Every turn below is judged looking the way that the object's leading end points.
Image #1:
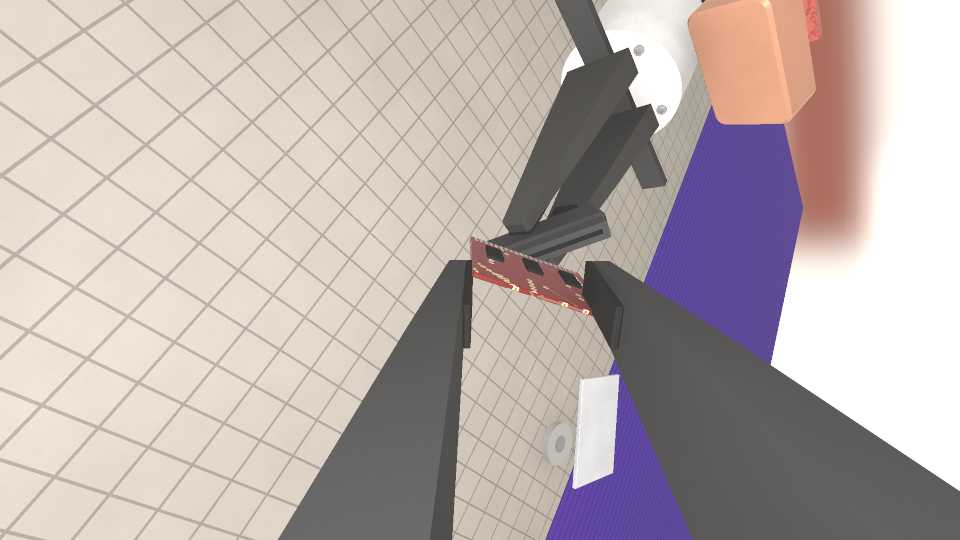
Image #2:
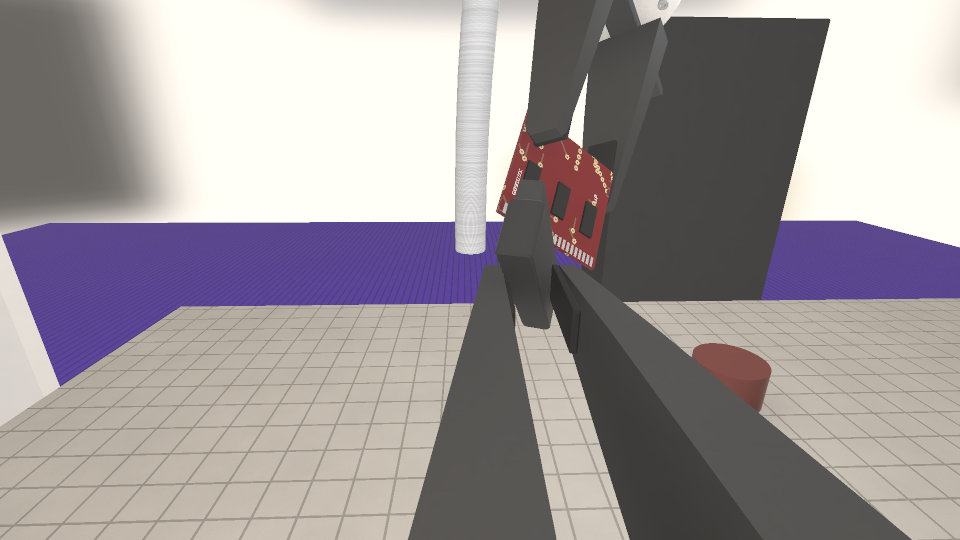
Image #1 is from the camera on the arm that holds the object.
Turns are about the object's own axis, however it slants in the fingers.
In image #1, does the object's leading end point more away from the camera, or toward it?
Away

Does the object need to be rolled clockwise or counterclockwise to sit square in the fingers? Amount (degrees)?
19° counterclockwise
